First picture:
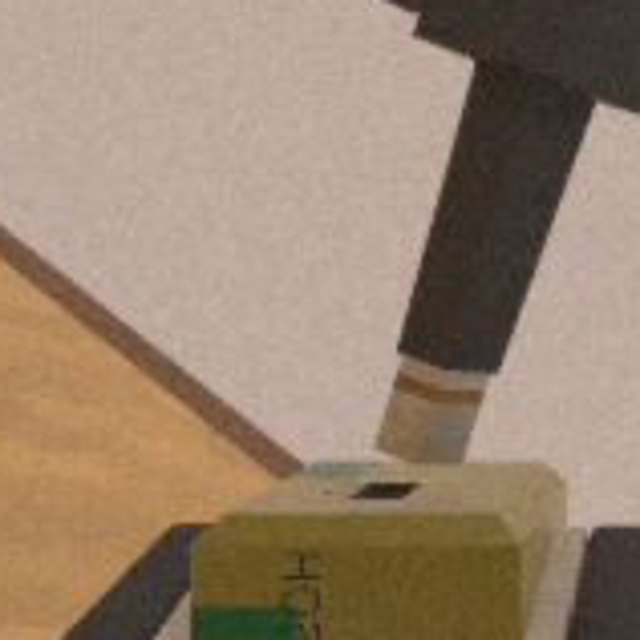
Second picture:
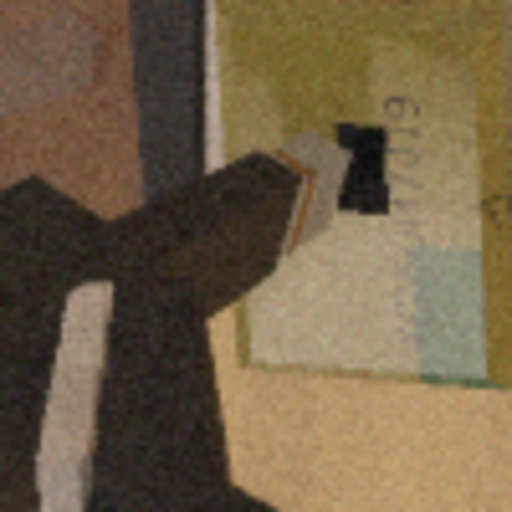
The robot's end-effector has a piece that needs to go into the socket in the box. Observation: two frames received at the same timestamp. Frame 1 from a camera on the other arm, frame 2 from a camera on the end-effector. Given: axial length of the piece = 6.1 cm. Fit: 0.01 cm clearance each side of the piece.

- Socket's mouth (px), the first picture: (385, 490)
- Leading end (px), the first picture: (418, 457)
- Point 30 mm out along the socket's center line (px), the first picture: (382, 40)
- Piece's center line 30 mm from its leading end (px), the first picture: (555, 28)
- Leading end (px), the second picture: (321, 178)
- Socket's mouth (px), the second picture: (361, 169)
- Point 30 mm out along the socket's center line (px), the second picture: (229, 354)
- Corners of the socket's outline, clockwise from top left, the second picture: (333, 123), (385, 125), (389, 215), (338, 212)
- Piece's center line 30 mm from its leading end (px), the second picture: (38, 349)
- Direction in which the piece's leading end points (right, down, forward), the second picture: [0.57, -0.26, 0.78]
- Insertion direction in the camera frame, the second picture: [0.29, -0.27, 0.92]
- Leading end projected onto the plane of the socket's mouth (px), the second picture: (330, 166)
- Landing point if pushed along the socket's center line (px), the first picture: (418, 491)
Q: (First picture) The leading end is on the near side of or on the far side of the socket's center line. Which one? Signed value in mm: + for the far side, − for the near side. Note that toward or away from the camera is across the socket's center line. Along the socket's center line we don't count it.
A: -0.5
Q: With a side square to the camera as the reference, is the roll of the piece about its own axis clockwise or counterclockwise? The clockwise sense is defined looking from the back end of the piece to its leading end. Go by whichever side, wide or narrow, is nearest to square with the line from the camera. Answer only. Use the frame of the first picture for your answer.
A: Clockwise
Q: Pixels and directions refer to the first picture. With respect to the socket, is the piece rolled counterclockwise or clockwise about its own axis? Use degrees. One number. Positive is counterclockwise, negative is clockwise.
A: -21
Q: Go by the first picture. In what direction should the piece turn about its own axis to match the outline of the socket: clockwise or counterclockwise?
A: Counterclockwise
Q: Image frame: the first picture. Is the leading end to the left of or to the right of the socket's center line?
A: Right
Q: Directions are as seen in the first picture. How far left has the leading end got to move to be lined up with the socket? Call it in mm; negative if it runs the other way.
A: 2.1
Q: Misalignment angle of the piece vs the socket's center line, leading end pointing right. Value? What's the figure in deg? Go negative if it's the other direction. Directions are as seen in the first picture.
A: -18
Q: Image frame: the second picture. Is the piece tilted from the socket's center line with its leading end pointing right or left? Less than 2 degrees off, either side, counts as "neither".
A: Right
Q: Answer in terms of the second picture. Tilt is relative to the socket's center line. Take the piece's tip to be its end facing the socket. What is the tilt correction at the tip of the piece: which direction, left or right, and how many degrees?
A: Left, 18°
